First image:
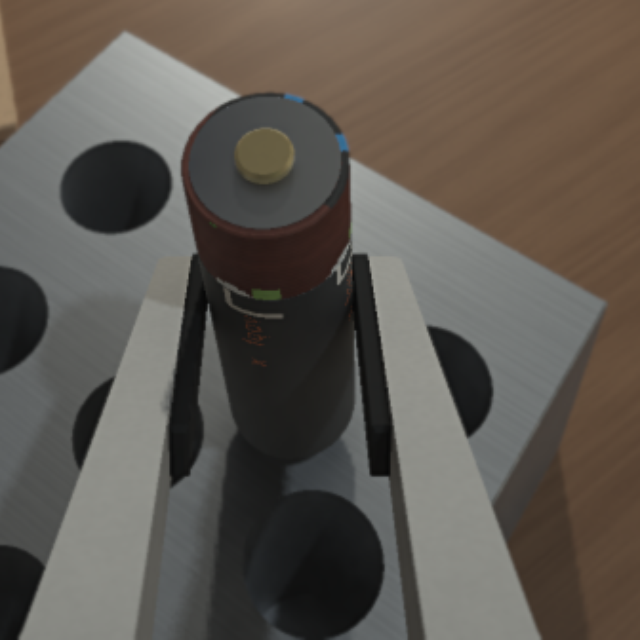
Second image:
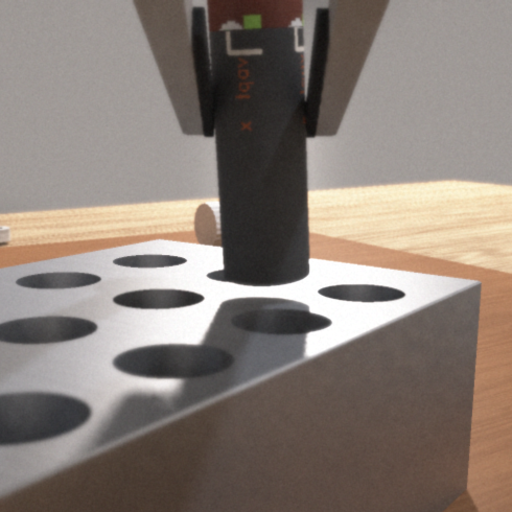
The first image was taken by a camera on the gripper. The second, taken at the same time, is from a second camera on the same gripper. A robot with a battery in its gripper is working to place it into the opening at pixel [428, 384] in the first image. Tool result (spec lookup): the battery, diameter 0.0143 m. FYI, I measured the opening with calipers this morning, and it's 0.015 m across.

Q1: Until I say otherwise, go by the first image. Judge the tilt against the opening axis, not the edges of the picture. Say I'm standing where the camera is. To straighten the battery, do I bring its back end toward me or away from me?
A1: Away

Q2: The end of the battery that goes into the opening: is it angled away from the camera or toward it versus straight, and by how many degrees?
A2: Away from the camera, 4.7°

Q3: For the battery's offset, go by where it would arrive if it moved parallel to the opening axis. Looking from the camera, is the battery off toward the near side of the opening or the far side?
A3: Near side

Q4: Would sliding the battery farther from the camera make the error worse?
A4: No

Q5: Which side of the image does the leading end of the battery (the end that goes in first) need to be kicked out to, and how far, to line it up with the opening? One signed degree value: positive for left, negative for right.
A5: 2.5°

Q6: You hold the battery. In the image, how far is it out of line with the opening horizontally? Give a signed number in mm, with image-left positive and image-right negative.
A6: +15.4 mm
